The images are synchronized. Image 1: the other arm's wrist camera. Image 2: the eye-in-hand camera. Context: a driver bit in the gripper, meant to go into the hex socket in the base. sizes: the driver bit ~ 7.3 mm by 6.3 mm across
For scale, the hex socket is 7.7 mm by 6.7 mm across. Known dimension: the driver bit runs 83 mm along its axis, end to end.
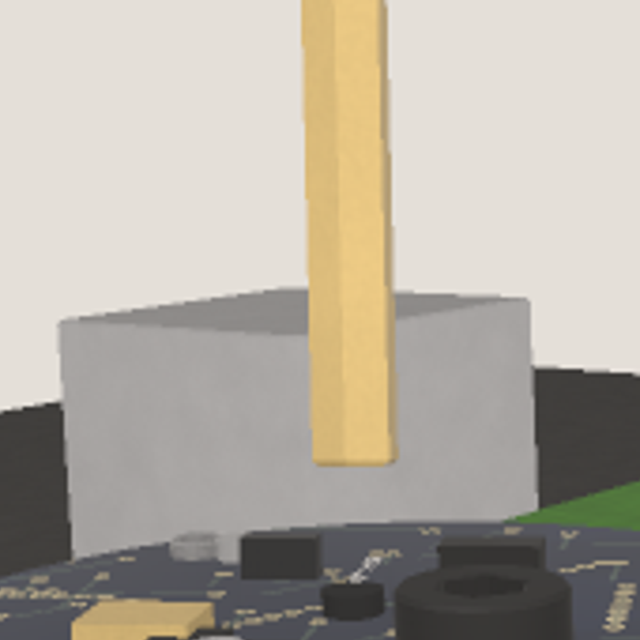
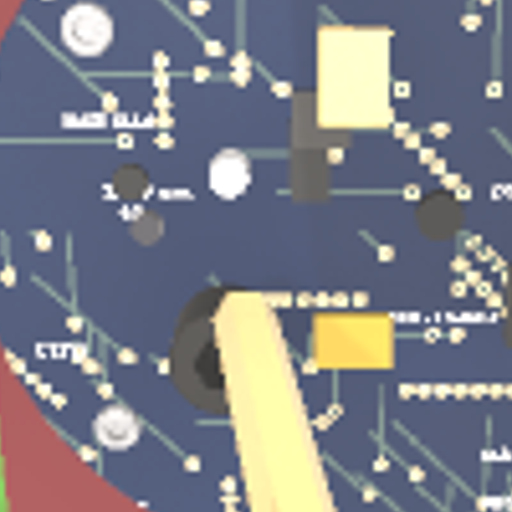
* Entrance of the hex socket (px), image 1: (481, 584)
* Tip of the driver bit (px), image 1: (355, 465)
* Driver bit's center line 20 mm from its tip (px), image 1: (349, 218)
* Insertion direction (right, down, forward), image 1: [0.05, 0.99, 0.12]
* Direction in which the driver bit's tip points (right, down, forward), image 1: [0.02, 1.00, -0.02]
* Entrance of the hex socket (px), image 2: (224, 366)
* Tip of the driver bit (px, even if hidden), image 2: (244, 316)
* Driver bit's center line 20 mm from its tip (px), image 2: (262, 388)
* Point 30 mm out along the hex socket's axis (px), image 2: (205, 484)
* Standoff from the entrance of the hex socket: 9 mm
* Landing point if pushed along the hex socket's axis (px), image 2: (248, 287)
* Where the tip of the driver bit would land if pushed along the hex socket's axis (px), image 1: (361, 573)
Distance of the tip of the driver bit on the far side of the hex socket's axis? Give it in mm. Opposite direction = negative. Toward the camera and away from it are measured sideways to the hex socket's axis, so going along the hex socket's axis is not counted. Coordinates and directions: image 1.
5
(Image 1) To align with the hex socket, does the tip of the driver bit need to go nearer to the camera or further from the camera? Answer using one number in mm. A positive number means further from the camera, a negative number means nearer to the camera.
-5
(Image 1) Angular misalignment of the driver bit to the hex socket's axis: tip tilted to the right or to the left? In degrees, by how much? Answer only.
1.2 degrees left
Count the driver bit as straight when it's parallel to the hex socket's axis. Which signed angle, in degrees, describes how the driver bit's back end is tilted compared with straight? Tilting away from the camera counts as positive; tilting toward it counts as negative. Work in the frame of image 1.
+8.3°
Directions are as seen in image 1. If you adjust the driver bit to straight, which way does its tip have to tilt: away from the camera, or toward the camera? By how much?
Away from the camera, 8.3 degrees
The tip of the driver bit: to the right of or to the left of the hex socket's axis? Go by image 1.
Left
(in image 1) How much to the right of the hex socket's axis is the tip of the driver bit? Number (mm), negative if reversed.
-10
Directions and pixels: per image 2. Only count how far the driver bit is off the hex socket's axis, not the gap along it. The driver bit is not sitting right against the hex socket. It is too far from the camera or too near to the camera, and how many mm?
Too near to the camera, by 11 mm.
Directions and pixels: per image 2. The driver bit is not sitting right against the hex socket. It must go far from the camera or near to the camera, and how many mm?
Far from the camera, by 11 mm.
